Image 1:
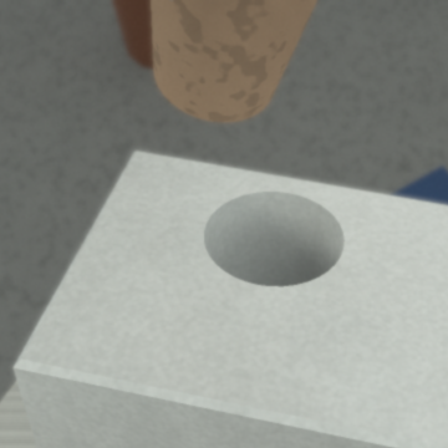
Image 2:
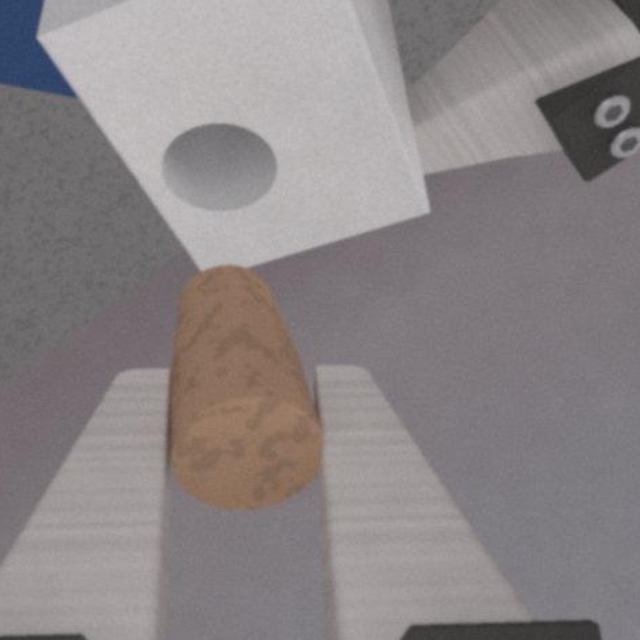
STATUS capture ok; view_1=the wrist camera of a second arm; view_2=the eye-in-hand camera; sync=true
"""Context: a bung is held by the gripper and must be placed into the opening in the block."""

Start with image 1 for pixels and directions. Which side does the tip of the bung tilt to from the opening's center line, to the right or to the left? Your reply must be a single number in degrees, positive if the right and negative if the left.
-10
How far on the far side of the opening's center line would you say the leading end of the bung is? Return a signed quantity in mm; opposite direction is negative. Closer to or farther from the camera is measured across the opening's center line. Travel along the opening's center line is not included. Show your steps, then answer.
Image 1: tip at (215,74), opening at (274,236)
Image 2: tip at (225,304), opening at (219,169)
Let g be the gap along the axis, d the offset away from image 1's camera, and s the offset to the right in image 1
s ≈ -6.9 mm
In image 1 it looks 16.3 mm out along the axis: 0.74 g + 0.67 d + 0.03 s = 16.3
In image 2 it looks 0.9 mm across the axis (right is positive): -0.79 d - 0.61 s = 0.9
Solving: g = 18.5 mm, d = 4.2 mm
Answer: 4.2
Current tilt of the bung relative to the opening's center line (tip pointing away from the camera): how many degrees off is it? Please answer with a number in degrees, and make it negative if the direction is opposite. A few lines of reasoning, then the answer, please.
If it were straight, the bung would be seen about 59° from end-on
It's seen about 45° from end-on
Its tail end leans 59 - 45 = 14° nearer to the camera, so its tip points further from the camera
Answer: 14
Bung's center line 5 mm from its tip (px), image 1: (222,38)
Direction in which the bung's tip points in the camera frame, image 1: [-0.21, 0.46, 0.86]
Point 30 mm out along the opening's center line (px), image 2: (219,334)
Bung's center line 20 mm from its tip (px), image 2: (239,398)
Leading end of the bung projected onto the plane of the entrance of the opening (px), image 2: (225,210)
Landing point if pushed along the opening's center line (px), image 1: (216,211)
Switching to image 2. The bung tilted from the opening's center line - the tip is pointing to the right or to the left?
Left
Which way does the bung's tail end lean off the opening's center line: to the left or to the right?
Right
